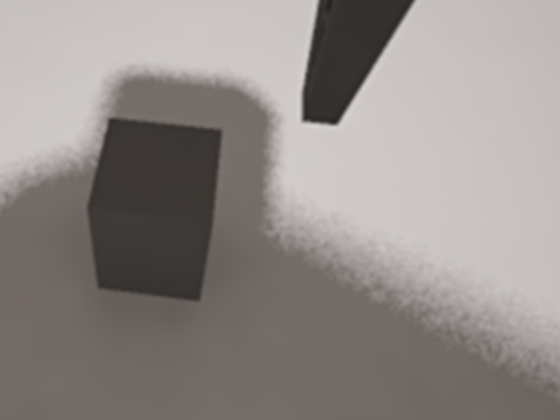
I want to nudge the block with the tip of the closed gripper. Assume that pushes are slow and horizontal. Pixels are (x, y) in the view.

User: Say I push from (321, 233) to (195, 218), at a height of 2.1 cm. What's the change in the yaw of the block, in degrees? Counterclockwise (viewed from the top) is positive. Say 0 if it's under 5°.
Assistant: 0
